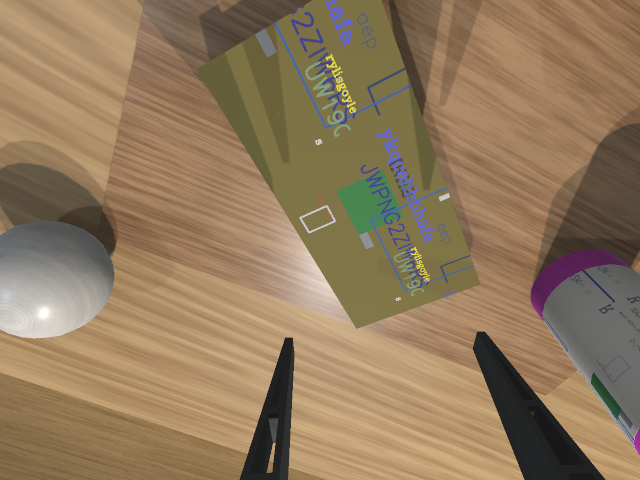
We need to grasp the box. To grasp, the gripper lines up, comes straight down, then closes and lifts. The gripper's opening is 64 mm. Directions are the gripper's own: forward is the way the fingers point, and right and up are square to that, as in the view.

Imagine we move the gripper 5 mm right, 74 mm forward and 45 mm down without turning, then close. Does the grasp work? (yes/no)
no

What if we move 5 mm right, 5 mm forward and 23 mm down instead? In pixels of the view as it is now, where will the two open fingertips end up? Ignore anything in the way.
(311, 376) and (473, 371)

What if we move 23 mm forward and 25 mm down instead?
(300, 345) and (446, 340)

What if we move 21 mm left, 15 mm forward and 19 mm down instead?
(248, 352) and (402, 347)

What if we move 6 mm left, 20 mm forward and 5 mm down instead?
(282, 318) and (440, 313)

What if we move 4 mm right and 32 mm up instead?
(298, 273) and (506, 266)

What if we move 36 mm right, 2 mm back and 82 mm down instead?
(384, 471) and (524, 467)
